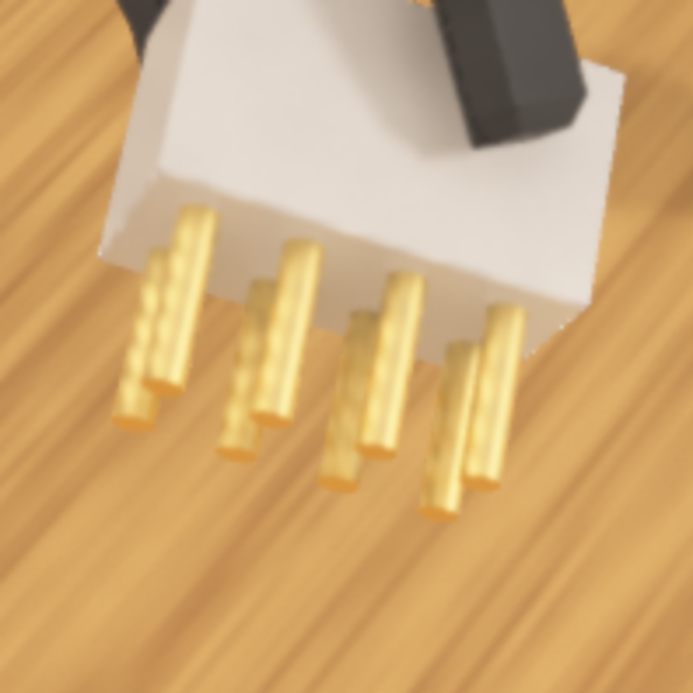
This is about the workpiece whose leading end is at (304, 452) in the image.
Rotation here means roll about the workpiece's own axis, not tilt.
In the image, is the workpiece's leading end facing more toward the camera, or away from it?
Toward
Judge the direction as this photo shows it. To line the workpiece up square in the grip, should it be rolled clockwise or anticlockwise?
Clockwise
